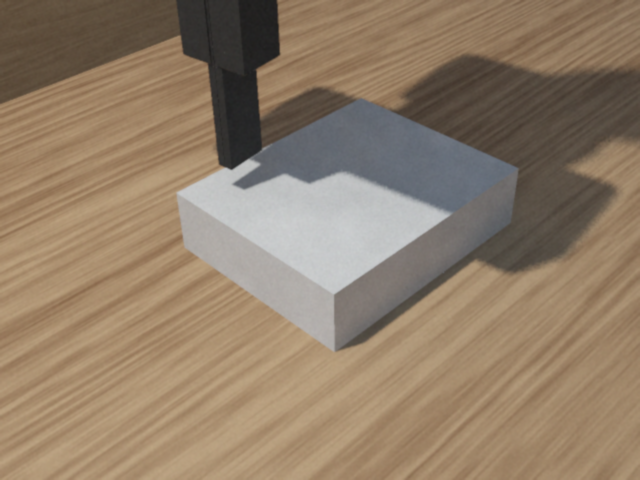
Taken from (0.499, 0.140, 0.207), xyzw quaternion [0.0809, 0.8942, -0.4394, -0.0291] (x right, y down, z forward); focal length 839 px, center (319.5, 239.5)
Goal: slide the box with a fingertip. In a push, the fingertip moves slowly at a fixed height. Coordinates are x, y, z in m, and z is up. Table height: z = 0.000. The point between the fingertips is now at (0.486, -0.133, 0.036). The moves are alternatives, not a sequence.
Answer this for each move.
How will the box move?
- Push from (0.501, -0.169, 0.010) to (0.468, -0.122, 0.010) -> It slides, and turns counterclockwise by about 15° (seen from above).
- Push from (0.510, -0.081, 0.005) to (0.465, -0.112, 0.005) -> It slides along with almost no turn.
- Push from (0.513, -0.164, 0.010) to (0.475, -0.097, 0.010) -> It slides, and turns counterclockwise by about 35° (seen from above).
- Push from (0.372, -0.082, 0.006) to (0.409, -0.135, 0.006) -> It slides, and turns counterclockwise by about 20° (seen from above).
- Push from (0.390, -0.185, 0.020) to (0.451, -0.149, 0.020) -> It slides, and turns counterclockwise by about 20° (seen from above).
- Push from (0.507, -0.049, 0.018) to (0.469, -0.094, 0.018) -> It slides along with almost no turn.
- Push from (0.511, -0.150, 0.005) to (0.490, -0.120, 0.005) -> It slides, and turns counterclockwise by about 15° (seen from above).
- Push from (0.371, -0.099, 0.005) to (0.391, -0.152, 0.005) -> It slides, and turns counterclockwise by about 25° (seen from above).
